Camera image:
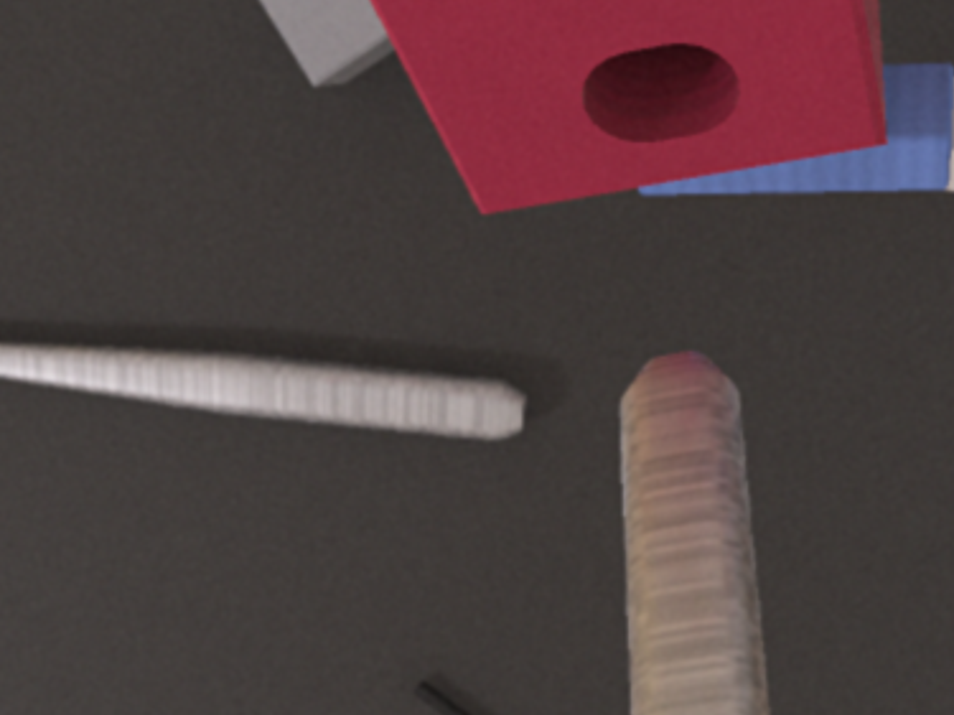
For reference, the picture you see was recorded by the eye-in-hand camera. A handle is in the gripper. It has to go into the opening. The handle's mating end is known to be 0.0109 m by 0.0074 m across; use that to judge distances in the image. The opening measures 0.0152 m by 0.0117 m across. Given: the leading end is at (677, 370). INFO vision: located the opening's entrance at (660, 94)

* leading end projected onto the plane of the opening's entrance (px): (680, 151)

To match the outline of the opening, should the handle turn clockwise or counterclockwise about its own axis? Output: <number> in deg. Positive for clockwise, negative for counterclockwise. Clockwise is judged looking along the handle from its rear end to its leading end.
-2

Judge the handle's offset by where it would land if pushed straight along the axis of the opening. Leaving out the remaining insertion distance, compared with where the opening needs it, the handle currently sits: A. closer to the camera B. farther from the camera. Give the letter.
B

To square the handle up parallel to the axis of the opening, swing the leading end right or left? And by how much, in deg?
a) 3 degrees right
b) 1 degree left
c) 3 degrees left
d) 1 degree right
a

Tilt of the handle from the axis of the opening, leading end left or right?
left
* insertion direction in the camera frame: [0.02, -0.90, 0.44]
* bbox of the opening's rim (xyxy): [582, 43, 739, 142]
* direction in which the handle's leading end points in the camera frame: [-0.04, -0.84, 0.55]

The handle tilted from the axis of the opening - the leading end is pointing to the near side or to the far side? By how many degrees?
far side, 7 degrees
